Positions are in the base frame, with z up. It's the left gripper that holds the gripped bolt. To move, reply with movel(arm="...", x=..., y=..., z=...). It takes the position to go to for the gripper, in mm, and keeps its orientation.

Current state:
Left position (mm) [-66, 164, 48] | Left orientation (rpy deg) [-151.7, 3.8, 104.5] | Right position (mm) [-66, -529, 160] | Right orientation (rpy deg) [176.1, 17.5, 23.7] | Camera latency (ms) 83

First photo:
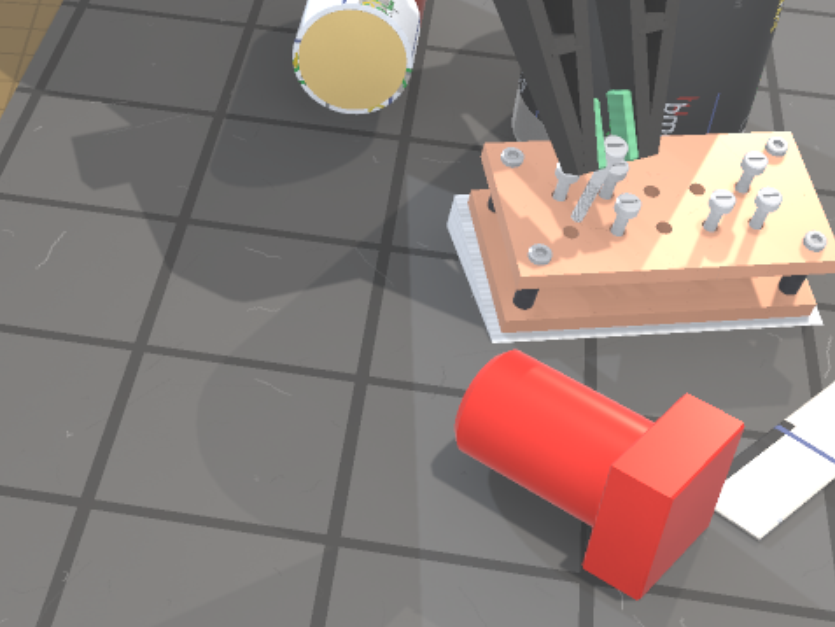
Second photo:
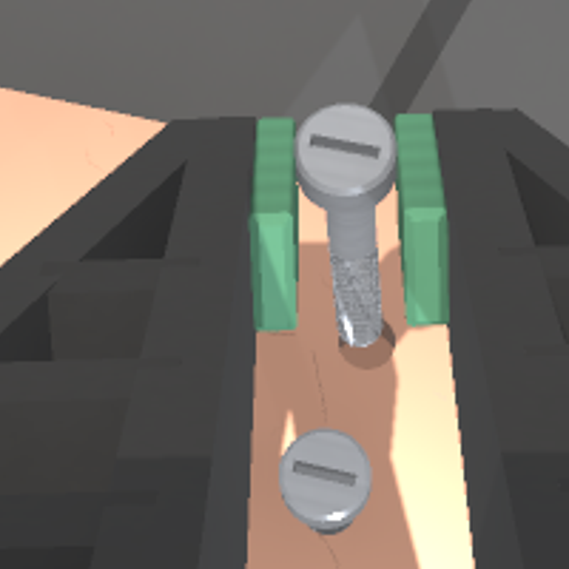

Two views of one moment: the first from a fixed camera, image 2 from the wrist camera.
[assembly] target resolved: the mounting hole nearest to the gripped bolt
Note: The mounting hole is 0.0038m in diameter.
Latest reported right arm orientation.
[176.1, 17.5, 23.7]

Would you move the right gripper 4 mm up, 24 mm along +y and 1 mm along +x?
movel(arm="right", x=-65, y=-505, z=164)
